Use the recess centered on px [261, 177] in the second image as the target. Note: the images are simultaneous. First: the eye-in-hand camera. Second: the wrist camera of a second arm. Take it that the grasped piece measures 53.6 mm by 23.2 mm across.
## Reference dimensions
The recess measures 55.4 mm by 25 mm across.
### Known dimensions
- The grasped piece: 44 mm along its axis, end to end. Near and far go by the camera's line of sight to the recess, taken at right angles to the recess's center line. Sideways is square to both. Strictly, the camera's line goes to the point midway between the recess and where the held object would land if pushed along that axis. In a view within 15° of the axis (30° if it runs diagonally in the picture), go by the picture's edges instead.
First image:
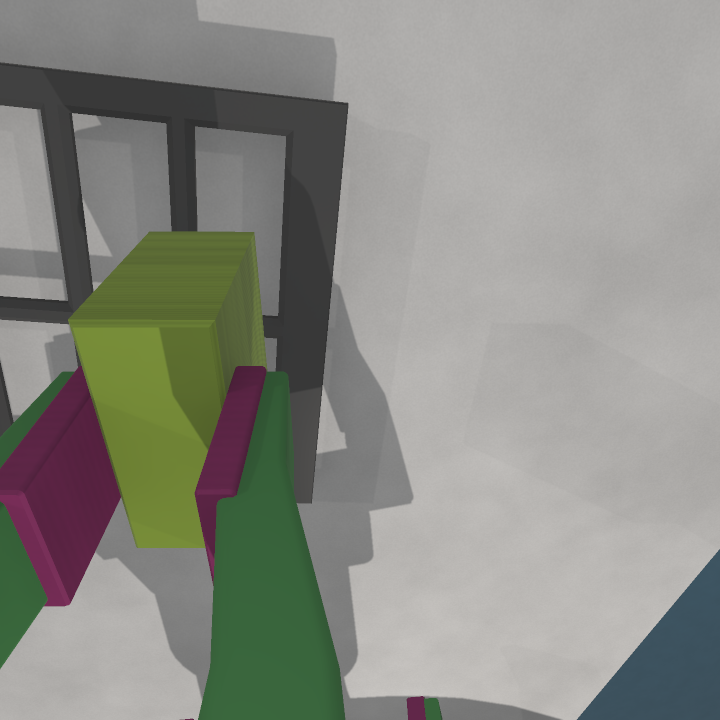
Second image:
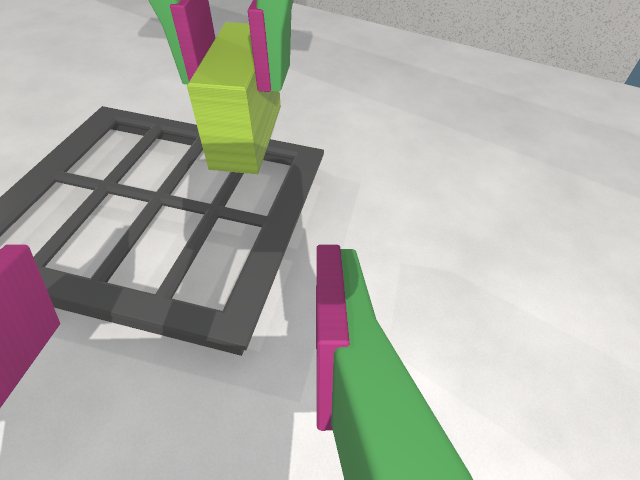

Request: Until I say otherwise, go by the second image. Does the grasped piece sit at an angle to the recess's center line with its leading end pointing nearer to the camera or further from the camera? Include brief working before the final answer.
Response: Leading end at (247, 137)
30 mm back along its center line: (238, 81)
If it were straight, that would be at (243, 80)
The difference has a component of 1.3 px nearer to the camera
At about 1.13 px/mm, that's 1.3 / 1.13 = 1.2 mm
Its tail end leans asin(1.2 / 30) = 2° that way, so its leading end points further from the camera
Final answer: Further
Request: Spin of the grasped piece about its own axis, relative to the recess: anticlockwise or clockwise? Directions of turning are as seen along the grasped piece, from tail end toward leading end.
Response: Anticlockwise
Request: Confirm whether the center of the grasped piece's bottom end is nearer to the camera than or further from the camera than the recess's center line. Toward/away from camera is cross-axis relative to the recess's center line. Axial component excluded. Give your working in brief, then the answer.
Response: The second image: leading end at (247, 137), recess at (261, 177)
The first image: leading end at (217, 334), recess at (238, 232)
Let g be the gap along the axis, d the offset away from the second image's camera, and s the offset to the right in the second image
s ≈ -6.0 mm
In the second image it looks 19.6 mm out along the axis: 0.77 g + 0.64 d + 0.01 s = 19.6
In the first image it looks 25.0 mm out along the axis: 0.3 g - 0.7 d - 0.65 s = 25.0
Solving: g = 37.3 mm, d = -14.2 mm
Final answer: Nearer
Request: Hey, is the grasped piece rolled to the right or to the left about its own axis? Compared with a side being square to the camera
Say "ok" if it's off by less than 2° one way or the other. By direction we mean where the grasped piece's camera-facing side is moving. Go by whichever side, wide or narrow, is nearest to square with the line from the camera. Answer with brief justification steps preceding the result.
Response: Across its leading end, its midline runs from (226, 135) to (268, 139)
Square to the camera, that would run from (225, 140) to (269, 134)
So it's rolled about 19° to the left
Final answer: Left
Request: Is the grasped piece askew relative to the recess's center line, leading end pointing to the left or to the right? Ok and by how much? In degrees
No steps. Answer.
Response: 4° right
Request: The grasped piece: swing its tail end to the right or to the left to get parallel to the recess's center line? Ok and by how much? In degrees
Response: 4° right
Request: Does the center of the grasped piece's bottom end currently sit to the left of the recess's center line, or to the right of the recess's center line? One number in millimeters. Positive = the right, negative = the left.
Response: -6.0
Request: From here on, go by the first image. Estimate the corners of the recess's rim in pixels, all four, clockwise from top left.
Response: (192, 127), (285, 137), (277, 321), (197, 315)
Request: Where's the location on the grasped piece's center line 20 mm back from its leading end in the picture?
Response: (199, 379)
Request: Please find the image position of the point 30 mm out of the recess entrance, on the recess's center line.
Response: (223, 266)
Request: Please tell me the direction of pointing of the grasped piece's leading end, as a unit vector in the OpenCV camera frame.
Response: [-0.01, -0.53, 0.85]
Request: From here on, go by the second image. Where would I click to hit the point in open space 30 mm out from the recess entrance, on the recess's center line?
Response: (259, 133)
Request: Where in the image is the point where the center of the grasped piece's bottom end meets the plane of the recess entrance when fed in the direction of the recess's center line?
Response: (251, 193)
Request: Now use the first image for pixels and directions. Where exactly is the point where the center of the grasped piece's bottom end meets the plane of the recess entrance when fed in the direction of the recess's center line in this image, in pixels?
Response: (236, 281)
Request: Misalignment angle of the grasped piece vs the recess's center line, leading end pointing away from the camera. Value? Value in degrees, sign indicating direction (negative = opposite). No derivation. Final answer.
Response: -4
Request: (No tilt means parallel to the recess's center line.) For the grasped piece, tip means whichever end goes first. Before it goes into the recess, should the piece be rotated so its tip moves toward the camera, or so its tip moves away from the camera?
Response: It should be rotated so its tip moves away from the camera.
